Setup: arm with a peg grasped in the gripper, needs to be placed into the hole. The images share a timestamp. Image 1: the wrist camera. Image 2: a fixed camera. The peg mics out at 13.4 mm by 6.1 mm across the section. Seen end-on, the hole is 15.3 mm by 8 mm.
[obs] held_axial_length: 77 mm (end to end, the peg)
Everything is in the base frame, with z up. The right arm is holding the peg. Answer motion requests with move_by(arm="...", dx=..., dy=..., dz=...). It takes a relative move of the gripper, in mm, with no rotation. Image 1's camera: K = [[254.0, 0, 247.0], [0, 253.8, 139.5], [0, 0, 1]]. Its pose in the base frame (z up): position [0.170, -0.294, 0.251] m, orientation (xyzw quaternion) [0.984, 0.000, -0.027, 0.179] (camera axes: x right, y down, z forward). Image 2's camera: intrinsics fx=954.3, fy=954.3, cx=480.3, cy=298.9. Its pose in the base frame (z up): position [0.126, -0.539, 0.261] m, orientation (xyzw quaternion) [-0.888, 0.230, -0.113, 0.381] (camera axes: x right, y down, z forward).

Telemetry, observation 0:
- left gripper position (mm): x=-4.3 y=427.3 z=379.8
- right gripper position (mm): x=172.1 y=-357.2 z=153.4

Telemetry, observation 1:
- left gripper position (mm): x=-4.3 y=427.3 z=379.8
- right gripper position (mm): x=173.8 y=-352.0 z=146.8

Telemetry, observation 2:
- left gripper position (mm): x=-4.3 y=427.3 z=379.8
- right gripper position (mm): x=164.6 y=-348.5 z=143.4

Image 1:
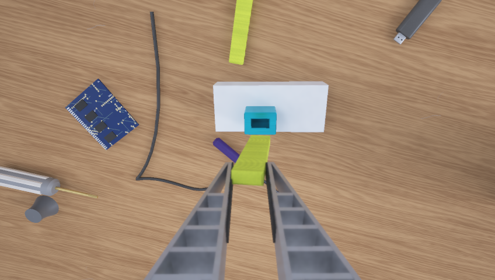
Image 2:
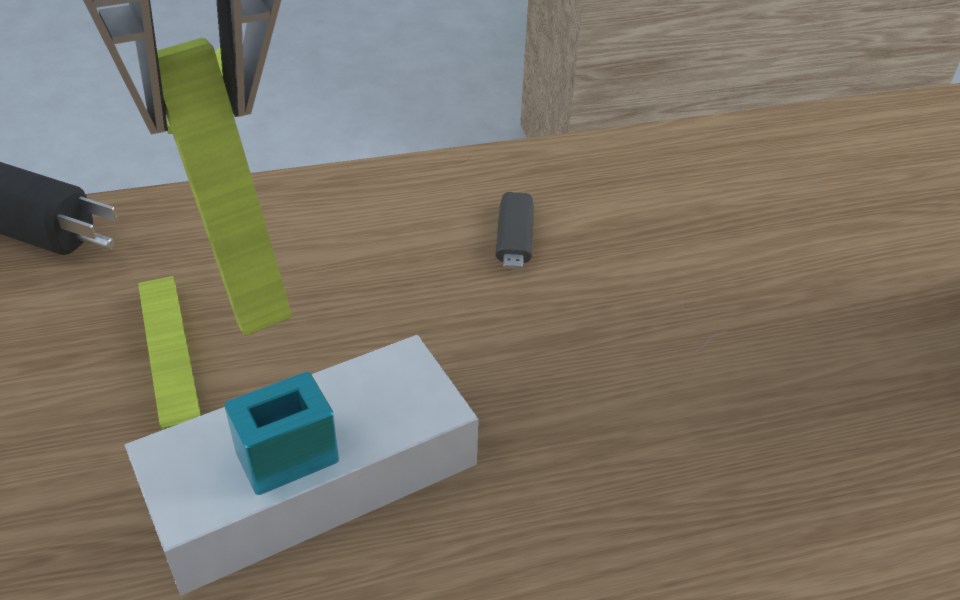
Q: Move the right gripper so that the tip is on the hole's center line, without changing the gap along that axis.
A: move_by(arm="right", dx=-0.6, dy=0.8, dz=0.0)
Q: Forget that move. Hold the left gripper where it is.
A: move_by(arm="left", dx=0.0, dy=0.0, dz=0.0)
